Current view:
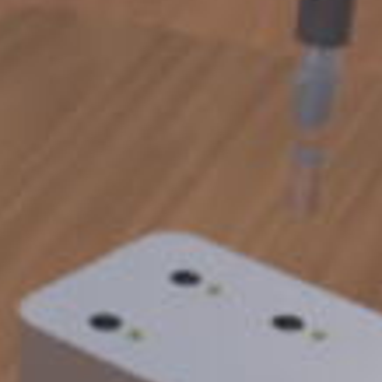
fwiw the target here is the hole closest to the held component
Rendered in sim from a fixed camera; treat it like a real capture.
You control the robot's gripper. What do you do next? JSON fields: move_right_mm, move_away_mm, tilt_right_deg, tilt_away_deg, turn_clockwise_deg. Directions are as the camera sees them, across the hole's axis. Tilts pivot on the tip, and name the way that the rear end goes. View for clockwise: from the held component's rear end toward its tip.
{"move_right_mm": 0.0, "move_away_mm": 0.0, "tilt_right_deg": 0, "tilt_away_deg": 0, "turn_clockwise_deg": 0}
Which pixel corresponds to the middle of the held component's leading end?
(301, 212)
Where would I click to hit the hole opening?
(287, 323)
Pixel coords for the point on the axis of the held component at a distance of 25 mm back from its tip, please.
(322, 40)
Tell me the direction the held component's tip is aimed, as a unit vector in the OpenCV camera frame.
[-0.09, 0.88, 0.46]
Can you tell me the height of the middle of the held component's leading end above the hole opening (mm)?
17.5 mm
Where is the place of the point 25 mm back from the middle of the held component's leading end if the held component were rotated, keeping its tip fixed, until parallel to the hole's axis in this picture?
(322, 40)
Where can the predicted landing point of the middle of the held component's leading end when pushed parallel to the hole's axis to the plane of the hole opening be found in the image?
(287, 323)
